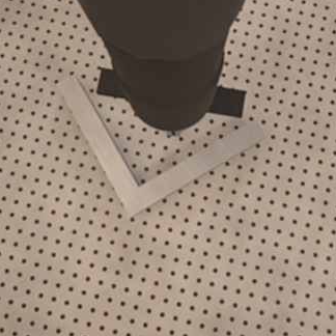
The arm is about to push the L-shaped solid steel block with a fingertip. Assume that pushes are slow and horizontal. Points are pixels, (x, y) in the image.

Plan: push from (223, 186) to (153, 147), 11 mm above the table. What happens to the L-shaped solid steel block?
It slides, and turns counterclockwise by about 10° (seen from above).
